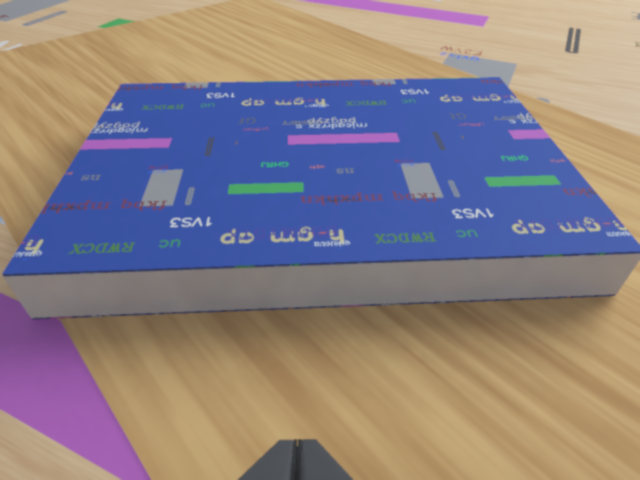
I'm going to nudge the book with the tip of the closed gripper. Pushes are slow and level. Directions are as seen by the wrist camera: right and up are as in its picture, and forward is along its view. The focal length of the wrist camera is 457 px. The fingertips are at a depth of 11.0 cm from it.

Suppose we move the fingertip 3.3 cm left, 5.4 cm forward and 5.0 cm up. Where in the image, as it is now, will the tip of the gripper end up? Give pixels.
(213, 251)

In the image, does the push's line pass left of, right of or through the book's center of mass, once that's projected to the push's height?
Left of it

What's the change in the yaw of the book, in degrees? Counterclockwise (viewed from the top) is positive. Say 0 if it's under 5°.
-12
